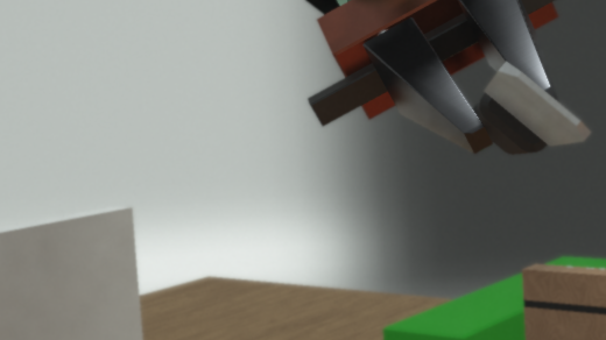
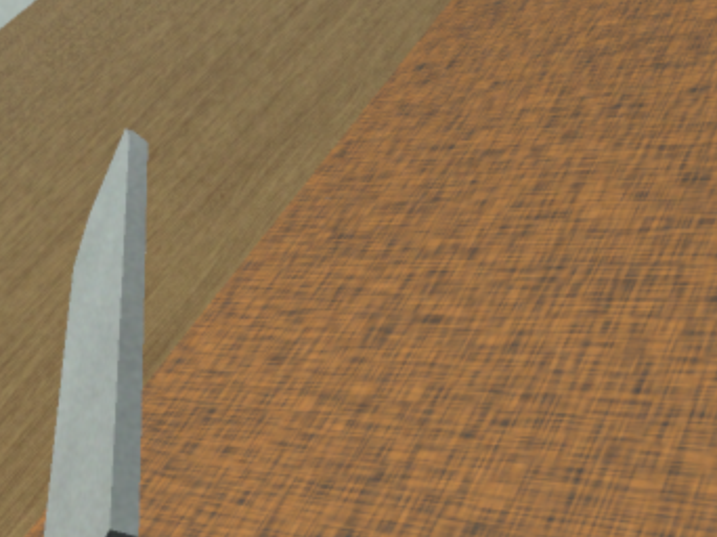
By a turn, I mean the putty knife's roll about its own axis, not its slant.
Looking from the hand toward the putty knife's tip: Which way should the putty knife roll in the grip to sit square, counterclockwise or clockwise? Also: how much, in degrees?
21° counterclockwise
